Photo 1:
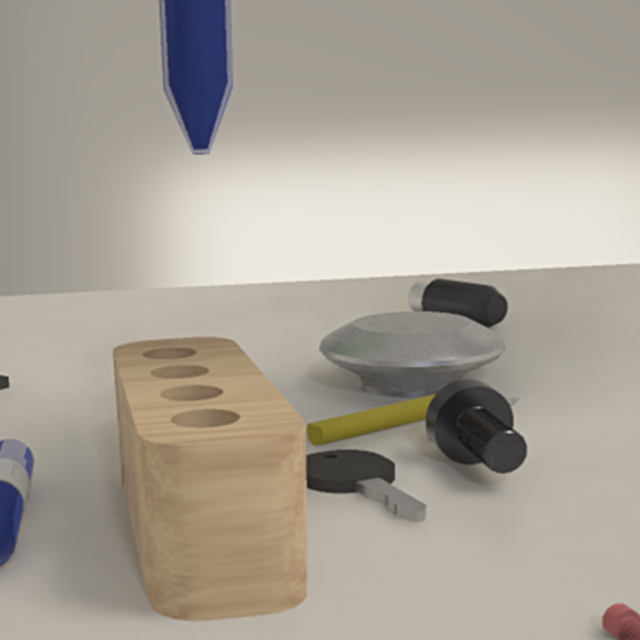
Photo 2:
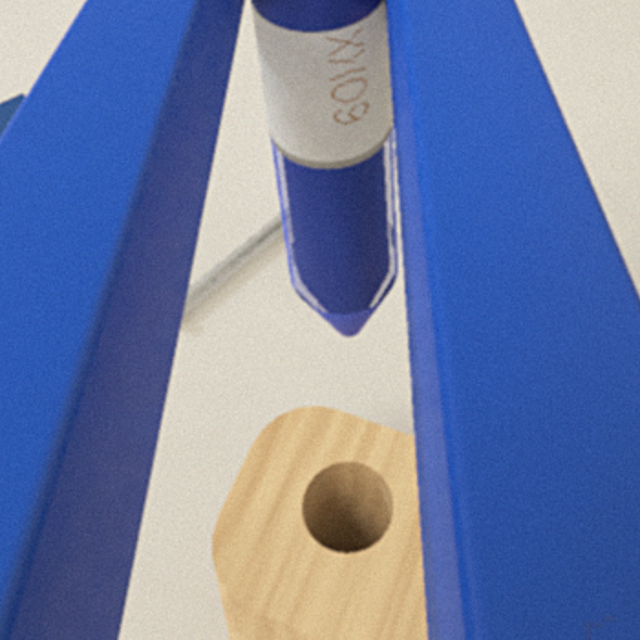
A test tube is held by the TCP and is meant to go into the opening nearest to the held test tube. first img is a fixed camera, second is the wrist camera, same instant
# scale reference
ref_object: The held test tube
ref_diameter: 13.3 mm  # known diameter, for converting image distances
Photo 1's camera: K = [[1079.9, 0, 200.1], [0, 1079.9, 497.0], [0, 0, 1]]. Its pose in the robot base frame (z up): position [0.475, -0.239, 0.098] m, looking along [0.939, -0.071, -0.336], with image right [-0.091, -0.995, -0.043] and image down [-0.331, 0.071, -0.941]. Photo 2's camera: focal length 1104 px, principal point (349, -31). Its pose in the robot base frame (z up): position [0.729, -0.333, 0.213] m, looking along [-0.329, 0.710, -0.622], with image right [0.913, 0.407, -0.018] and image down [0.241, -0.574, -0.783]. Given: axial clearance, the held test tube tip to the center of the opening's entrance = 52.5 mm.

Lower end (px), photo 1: (200, 153)
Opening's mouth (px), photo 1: (205, 418)
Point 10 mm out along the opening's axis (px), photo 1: (203, 371)
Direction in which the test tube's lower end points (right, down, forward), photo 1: [0.04, 0.93, 0.37]
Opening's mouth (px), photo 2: (347, 506)
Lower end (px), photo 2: (349, 326)
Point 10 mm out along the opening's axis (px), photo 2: (346, 474)
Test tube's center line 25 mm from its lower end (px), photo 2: (337, 195)
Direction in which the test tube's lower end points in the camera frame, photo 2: [0.05, 0.79, 0.61]
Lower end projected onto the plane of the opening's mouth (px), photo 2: (355, 520)
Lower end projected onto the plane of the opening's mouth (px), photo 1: (211, 415)
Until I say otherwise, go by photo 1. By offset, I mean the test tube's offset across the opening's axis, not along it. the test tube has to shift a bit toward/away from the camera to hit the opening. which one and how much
toward, 2.2 mm
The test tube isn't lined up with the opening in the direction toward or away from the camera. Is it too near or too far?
Too far
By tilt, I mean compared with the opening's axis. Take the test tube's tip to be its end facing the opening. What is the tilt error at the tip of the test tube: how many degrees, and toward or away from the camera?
2° away from the camera
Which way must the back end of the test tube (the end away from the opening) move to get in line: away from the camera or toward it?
Away from the camera
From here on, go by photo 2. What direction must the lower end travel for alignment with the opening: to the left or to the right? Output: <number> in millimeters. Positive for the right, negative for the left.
-1.2
